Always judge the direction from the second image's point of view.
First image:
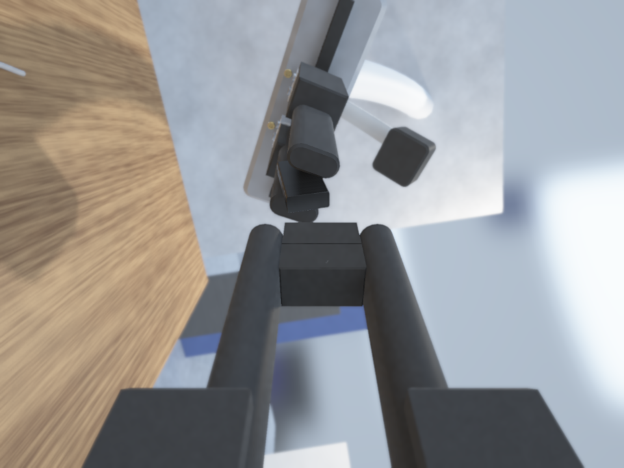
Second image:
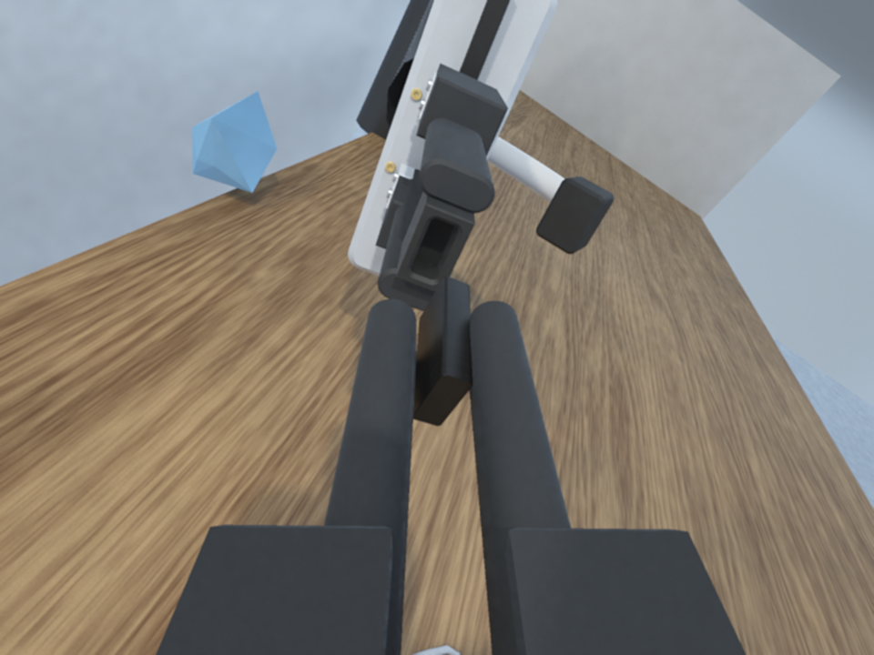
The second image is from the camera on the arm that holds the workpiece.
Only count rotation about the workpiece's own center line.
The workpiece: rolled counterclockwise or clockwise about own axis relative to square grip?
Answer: clockwise
